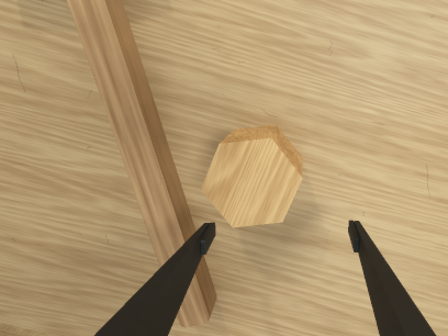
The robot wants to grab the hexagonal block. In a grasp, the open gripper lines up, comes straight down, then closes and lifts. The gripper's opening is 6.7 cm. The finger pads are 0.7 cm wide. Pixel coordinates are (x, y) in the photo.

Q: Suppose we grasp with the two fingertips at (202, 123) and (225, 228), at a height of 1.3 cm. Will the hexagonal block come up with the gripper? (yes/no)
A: no
